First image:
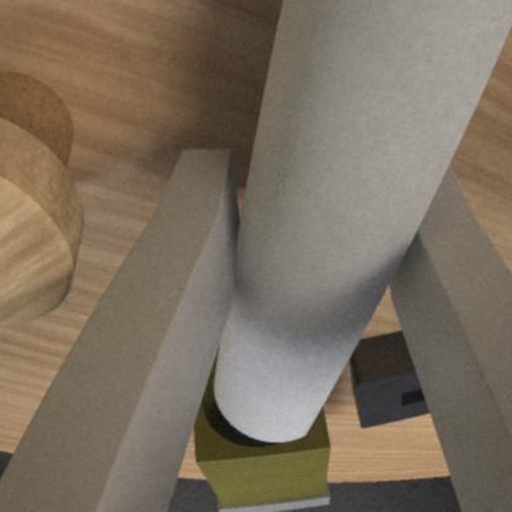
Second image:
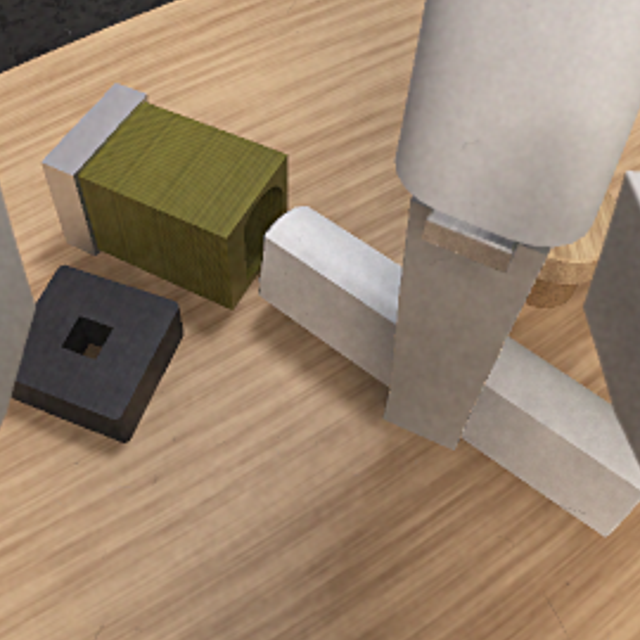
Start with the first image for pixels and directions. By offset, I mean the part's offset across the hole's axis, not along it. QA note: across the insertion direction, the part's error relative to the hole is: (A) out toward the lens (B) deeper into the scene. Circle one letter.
A
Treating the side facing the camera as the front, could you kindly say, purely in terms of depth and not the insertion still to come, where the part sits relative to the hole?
In front of it
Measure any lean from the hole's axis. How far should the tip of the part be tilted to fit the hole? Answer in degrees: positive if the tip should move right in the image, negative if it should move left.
+12.4°
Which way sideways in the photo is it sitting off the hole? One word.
right
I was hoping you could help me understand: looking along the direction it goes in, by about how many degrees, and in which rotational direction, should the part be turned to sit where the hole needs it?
8.4° counterclockwise
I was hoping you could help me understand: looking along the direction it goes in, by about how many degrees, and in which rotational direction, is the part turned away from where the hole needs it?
8.4° clockwise
